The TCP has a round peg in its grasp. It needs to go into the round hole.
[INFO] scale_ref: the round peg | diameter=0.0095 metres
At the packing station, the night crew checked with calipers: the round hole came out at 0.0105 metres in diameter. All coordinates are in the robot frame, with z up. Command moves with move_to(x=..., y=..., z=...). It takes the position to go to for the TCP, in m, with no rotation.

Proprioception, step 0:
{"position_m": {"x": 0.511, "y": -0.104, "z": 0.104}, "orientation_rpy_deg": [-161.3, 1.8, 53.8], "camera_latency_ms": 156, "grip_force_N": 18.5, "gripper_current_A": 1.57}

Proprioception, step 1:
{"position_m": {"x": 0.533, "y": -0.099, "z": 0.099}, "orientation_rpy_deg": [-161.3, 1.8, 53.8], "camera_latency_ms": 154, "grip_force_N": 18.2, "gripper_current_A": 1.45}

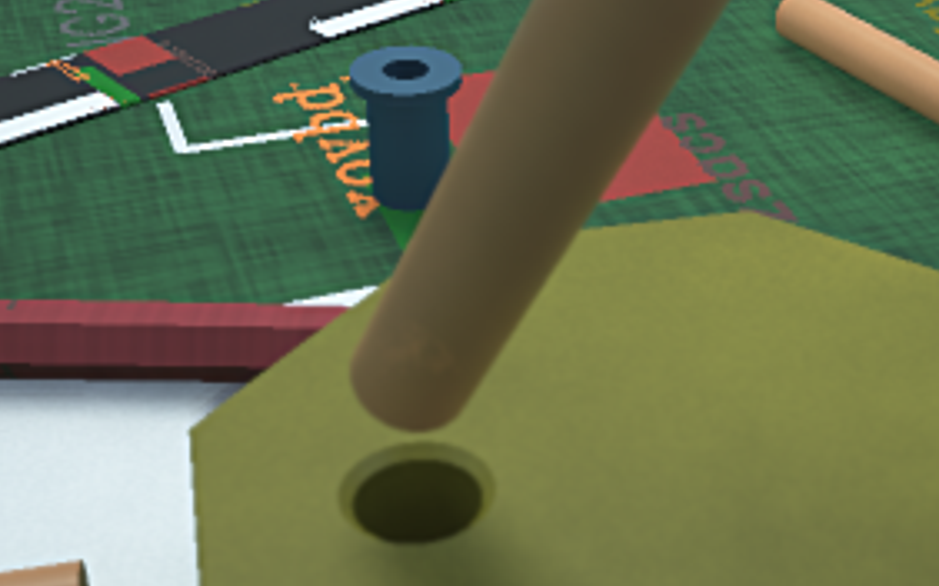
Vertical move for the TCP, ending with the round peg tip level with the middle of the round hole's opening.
move_to(x=0.533, y=-0.099, z=0.088)
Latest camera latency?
154 ms
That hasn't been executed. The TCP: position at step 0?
{"x": 0.511, "y": -0.104, "z": 0.104}
